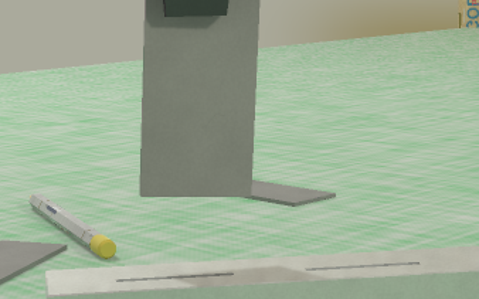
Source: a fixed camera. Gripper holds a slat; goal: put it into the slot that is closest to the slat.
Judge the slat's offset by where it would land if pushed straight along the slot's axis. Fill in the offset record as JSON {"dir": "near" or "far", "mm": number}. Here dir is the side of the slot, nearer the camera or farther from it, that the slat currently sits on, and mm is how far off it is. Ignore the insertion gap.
{"dir": "far", "mm": 15.5}
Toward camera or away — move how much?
15.5 mm toward the camera.
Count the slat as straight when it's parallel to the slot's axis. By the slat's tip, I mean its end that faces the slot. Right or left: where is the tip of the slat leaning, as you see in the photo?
left
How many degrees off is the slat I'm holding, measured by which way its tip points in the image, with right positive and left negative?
-3°
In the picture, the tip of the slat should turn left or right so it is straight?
right
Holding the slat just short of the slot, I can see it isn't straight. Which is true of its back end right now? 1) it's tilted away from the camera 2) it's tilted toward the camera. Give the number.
1
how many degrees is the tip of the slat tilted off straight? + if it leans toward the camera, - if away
+2°
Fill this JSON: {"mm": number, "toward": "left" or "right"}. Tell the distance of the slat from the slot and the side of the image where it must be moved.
{"mm": 6.2, "toward": "left"}
